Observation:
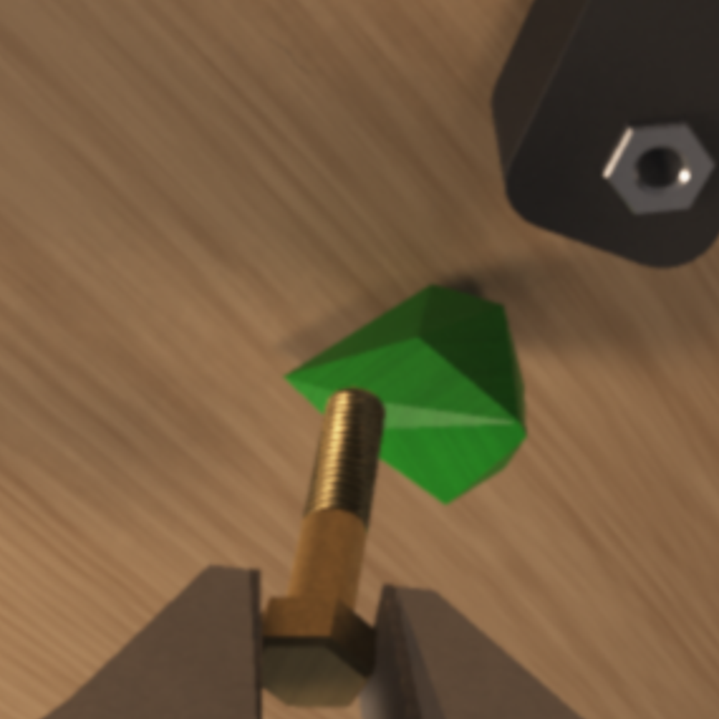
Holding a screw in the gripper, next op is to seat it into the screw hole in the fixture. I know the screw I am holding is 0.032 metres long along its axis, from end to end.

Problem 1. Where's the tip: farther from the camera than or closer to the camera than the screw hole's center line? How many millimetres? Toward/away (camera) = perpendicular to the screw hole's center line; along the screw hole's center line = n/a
Closer, 15.4 mm
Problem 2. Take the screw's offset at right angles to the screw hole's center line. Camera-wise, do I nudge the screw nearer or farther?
farther
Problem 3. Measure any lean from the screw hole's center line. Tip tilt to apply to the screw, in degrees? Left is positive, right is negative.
+5°
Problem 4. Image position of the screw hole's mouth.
(661,170)
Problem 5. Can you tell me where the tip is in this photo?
(356,409)
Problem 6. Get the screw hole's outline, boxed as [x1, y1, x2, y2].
[637, 149, 684, 191]
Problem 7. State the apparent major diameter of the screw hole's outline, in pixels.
47 px
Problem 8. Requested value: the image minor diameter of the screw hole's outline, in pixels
41 px
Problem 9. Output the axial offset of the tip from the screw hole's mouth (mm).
58.4 mm
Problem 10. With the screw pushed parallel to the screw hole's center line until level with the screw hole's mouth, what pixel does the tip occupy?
(366,123)
